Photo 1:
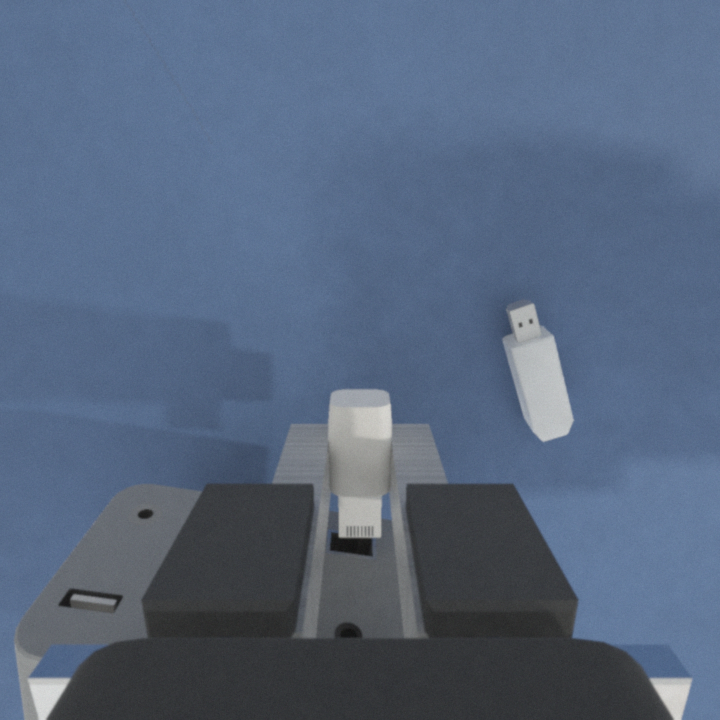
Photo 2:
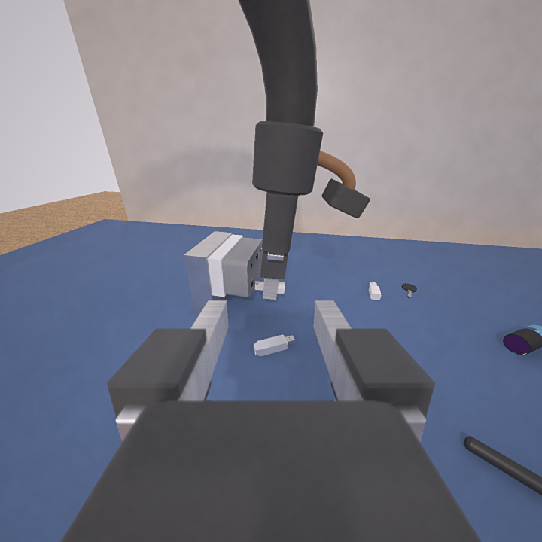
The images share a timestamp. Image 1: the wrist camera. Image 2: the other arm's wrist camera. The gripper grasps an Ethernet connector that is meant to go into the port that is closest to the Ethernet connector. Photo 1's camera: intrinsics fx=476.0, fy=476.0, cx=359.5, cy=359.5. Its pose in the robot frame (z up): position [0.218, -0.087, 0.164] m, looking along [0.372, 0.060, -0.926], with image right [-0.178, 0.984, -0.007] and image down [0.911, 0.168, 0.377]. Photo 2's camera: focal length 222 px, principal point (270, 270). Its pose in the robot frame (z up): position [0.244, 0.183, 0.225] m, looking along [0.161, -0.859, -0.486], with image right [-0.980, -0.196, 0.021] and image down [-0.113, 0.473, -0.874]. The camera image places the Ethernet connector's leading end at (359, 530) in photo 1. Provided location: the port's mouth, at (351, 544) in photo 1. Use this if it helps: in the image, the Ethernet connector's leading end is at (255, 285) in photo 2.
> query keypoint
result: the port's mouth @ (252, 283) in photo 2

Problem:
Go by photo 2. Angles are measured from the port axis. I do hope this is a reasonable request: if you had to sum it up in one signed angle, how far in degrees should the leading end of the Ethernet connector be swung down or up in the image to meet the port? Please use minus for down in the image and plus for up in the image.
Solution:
+2°
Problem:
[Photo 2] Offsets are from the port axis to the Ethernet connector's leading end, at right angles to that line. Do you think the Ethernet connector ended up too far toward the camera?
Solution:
Yes
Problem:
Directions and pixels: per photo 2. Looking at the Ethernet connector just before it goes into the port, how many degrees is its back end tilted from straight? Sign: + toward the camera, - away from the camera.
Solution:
-11°
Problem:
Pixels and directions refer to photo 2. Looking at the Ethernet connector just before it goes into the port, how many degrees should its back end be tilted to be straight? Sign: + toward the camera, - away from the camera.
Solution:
+11°
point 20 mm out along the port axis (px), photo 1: (364, 488)
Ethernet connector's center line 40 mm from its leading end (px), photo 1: (359, 400)
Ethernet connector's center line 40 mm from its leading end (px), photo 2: (283, 287)
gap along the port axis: 4.9 mm
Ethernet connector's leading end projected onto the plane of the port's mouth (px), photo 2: (251, 284)
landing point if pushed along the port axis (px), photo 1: (356, 543)
